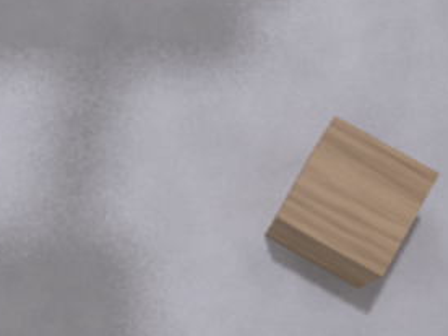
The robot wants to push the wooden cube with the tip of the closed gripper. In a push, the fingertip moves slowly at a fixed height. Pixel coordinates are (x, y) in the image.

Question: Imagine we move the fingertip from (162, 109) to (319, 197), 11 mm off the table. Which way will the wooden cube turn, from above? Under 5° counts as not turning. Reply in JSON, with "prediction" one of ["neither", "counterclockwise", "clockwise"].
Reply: {"prediction": "neither"}

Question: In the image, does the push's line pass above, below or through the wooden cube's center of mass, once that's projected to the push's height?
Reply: Through it

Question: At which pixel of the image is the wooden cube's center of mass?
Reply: (347, 206)
